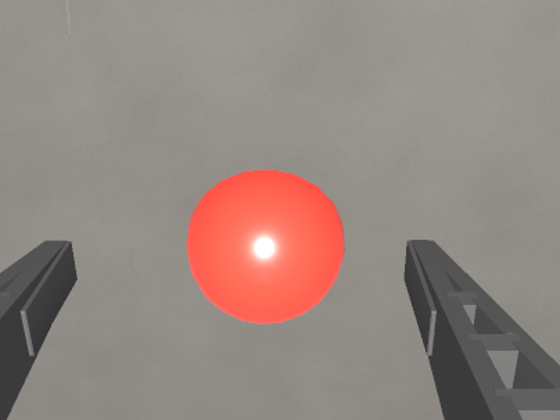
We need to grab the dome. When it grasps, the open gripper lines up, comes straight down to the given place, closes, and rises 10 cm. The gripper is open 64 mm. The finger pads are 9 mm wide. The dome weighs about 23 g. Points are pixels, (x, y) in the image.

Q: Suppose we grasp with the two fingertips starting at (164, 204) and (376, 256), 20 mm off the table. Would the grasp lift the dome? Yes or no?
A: No
